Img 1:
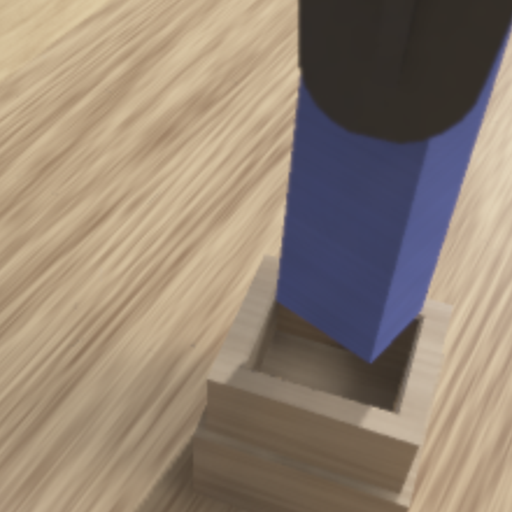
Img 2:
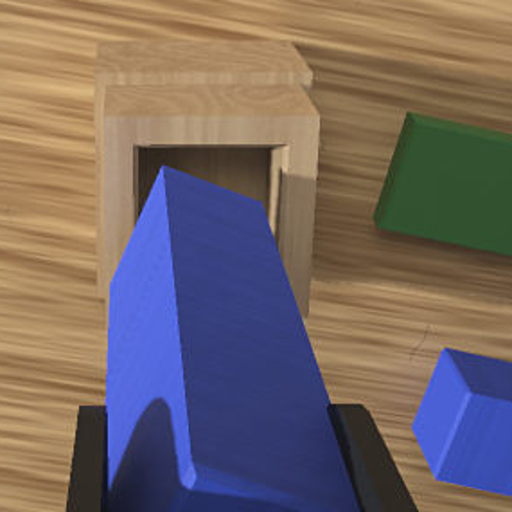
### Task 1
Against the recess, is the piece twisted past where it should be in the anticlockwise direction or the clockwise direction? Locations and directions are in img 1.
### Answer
clockwise
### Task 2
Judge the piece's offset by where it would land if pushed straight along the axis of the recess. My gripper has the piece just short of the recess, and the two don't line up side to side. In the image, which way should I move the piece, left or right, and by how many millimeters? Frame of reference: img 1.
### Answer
Left, 1.0 mm
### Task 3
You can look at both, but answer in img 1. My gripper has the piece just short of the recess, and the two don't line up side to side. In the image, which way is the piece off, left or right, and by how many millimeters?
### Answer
Right, 1.0 mm
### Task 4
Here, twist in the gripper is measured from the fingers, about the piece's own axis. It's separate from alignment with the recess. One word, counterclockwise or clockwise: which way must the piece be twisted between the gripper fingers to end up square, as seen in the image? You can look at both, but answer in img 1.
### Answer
counterclockwise
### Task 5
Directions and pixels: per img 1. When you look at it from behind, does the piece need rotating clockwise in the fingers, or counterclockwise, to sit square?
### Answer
counterclockwise
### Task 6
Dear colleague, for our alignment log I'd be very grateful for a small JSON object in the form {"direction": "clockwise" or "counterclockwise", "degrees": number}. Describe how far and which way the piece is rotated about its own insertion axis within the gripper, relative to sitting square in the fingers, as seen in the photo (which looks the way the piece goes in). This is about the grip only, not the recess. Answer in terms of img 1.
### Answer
{"direction": "clockwise", "degrees": 22.1}
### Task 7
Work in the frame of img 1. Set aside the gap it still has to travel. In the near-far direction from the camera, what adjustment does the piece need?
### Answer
Move it nearer the camera.
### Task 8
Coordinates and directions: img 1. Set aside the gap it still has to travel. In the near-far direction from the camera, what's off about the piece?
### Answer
It's too far from the camera.
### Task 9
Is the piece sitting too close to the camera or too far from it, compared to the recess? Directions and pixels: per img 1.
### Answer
Too far
